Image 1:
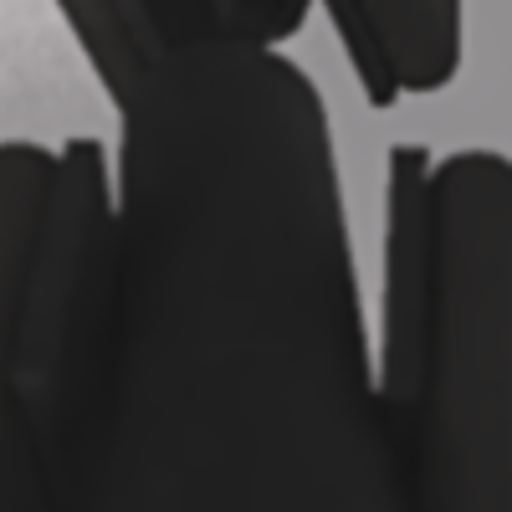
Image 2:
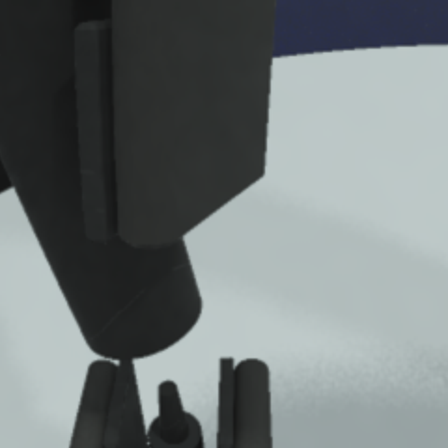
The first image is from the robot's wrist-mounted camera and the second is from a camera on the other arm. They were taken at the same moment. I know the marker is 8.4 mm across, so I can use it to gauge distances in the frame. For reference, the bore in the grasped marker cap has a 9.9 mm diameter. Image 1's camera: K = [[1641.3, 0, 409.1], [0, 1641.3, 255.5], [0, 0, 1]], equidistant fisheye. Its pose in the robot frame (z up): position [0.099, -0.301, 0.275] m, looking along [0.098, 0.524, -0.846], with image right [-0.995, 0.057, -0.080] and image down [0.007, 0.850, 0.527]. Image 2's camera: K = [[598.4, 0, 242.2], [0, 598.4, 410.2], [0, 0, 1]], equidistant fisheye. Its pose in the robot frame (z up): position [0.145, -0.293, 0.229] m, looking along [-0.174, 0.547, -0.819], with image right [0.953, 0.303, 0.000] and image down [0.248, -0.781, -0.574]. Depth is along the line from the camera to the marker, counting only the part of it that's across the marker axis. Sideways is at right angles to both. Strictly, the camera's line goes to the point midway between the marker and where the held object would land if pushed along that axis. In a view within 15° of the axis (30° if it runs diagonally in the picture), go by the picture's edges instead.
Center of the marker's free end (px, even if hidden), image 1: (239, 57)
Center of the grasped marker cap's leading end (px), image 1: (223, 131)
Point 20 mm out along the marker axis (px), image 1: (186, 202)
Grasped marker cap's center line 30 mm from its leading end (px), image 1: (246, 428)
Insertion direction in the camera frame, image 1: [0.07, -0.55, 0.83]
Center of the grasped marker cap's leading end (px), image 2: (143, 318)
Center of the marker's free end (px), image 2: (167, 387)
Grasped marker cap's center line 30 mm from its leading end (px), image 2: (45, 55)
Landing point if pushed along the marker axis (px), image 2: (156, 391)
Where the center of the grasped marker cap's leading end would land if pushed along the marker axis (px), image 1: (254, 45)

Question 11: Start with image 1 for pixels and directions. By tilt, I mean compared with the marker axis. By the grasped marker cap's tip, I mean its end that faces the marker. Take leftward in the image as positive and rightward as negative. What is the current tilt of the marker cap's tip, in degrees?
11°

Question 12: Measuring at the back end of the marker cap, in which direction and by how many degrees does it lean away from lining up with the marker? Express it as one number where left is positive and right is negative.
-11°

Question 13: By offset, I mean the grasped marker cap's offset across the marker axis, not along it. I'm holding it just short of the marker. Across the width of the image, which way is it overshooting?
To the right.

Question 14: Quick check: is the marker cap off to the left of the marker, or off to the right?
It's off to the right.

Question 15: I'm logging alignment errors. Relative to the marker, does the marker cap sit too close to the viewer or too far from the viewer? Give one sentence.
It sits too close to the viewer.

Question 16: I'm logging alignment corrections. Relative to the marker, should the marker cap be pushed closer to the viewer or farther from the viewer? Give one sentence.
It should be pushed farther from the viewer.

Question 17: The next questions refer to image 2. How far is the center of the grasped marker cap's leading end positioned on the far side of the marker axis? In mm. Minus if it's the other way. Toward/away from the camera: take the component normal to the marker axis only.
0
